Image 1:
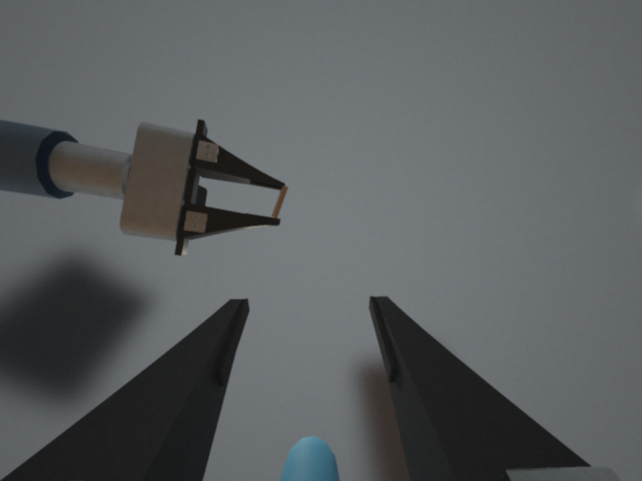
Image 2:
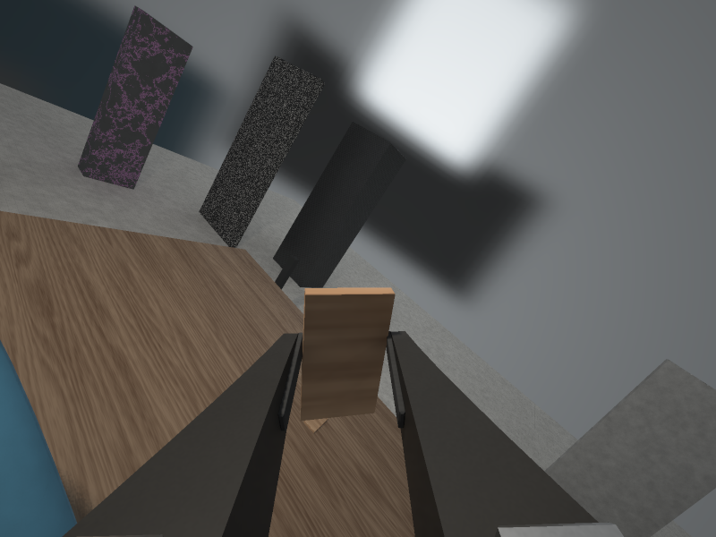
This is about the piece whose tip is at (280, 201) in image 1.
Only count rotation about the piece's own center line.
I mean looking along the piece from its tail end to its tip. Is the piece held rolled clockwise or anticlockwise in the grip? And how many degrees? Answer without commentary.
Anticlockwise, 11.0°
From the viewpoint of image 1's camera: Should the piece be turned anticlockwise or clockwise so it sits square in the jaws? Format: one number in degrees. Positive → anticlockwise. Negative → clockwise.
11.0
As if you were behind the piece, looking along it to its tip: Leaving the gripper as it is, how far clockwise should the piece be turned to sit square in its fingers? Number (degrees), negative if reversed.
11.0
